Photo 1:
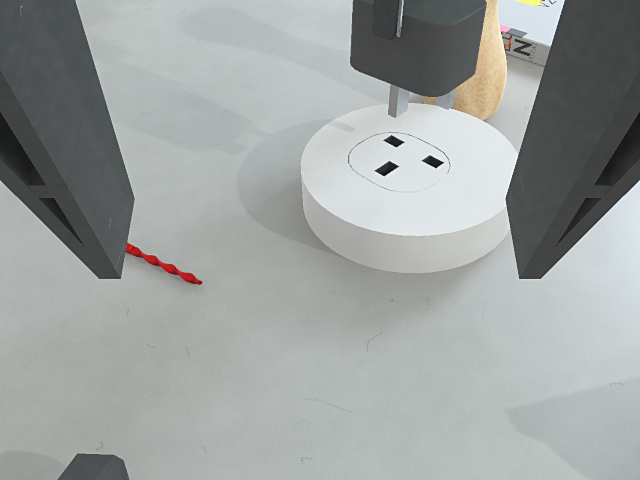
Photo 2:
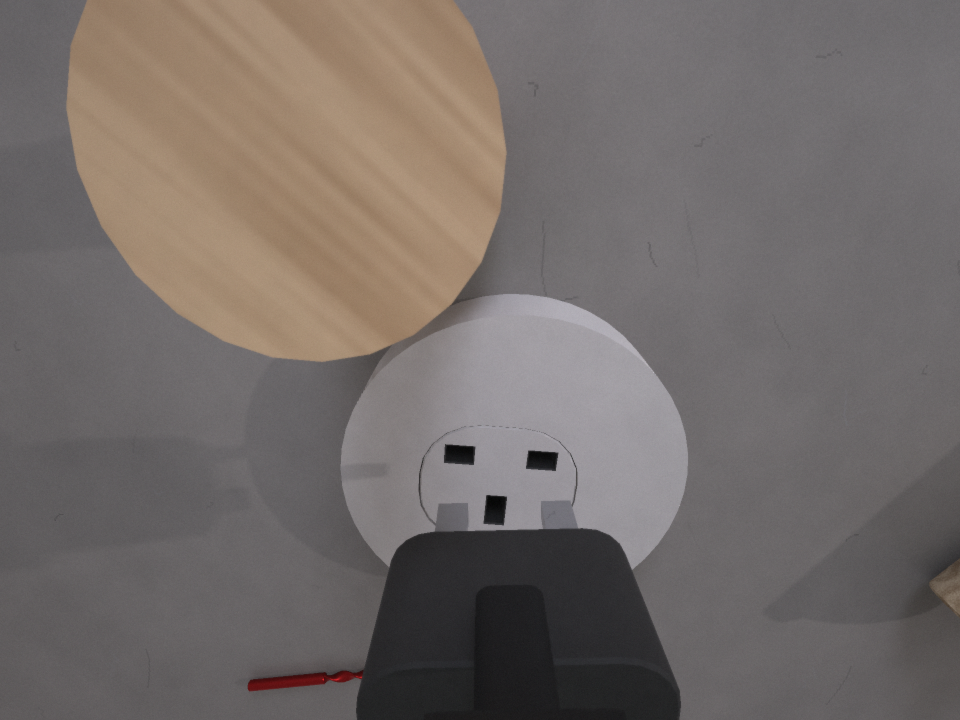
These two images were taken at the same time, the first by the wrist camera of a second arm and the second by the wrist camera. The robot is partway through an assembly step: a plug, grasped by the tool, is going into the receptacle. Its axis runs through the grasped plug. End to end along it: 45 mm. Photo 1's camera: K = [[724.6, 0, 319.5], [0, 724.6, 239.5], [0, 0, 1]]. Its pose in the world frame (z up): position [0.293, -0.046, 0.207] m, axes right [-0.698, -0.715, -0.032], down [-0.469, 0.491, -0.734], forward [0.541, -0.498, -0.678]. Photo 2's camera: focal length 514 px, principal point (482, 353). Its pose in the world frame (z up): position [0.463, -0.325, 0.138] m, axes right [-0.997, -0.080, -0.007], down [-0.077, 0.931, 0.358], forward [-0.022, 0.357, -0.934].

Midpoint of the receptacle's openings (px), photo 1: (398, 160)
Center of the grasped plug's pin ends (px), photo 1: (408, 106)
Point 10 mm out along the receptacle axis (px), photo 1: (399, 141)
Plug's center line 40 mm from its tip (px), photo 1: (418, 10)
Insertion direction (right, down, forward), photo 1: [0.03, 0.73, 0.68]
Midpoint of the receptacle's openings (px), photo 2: (497, 487)
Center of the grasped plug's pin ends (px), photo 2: (505, 545)
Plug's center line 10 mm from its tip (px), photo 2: (507, 577)
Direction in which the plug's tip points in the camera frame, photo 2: [0.00, -0.30, 0.95]
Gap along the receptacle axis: 25.9 mm
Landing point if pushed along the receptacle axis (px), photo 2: (501, 477)
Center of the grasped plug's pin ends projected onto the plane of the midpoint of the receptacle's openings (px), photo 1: (405, 158)

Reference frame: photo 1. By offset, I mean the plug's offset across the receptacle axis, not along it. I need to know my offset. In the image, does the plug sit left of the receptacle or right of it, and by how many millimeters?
Right of it, 2.7 mm

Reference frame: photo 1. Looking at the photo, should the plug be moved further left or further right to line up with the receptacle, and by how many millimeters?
Further left, 2.7 mm

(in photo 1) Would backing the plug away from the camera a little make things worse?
Yes

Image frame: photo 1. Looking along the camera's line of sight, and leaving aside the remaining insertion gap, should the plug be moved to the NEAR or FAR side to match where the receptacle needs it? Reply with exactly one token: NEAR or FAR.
NEAR

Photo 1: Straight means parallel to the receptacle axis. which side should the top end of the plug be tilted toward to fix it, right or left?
left

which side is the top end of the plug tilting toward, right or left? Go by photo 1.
right

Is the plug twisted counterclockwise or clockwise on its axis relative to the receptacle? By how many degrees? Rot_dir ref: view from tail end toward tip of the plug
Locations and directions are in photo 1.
Counterclockwise, 6°

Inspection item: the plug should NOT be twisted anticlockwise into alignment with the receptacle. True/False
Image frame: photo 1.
True

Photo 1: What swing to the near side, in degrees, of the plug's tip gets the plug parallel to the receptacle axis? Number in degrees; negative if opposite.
-3

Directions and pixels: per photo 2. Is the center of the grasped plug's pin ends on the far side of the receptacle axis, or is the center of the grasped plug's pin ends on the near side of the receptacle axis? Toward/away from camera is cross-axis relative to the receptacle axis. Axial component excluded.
Near side

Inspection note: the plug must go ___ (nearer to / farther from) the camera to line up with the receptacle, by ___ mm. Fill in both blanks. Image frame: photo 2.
Farther from, 3.2 mm

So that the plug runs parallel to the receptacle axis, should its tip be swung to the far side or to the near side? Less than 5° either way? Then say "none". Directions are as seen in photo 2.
none

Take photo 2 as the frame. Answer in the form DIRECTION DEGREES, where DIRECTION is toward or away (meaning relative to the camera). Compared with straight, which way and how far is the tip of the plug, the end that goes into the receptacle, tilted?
away 4
